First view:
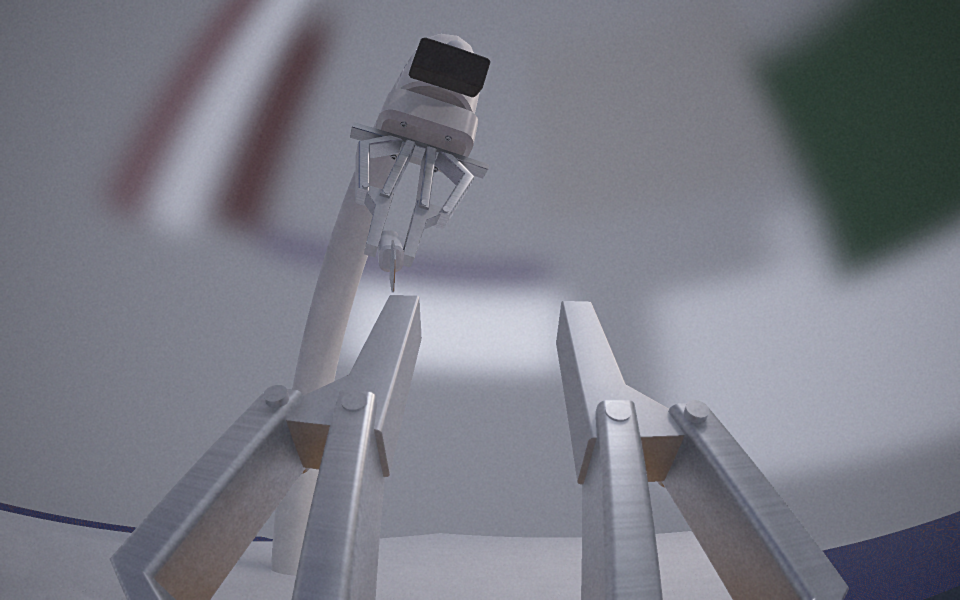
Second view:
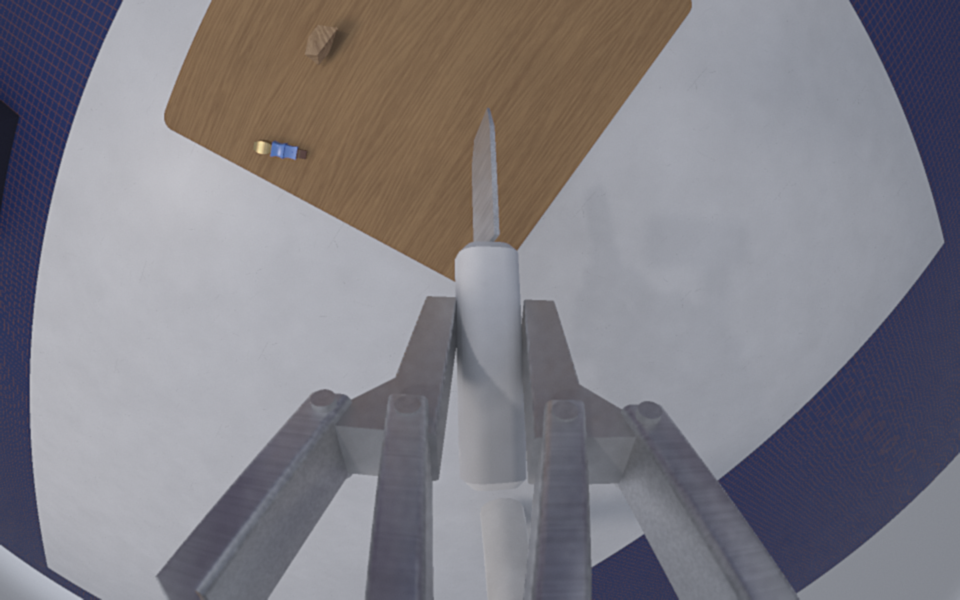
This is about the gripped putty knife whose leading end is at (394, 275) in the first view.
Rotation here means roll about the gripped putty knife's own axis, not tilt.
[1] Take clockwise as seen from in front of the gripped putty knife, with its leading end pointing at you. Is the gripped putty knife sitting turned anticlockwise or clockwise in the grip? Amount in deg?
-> Anticlockwise, 13°
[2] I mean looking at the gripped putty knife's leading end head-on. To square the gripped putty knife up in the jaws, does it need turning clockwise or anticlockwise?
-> Clockwise
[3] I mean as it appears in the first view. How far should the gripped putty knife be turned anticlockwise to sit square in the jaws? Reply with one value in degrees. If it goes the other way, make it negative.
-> -13
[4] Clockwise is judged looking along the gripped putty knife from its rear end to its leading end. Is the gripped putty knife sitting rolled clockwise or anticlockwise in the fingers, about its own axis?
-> Clockwise
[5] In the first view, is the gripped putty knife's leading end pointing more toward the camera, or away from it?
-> Toward
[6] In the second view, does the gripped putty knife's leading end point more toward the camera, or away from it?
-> Away
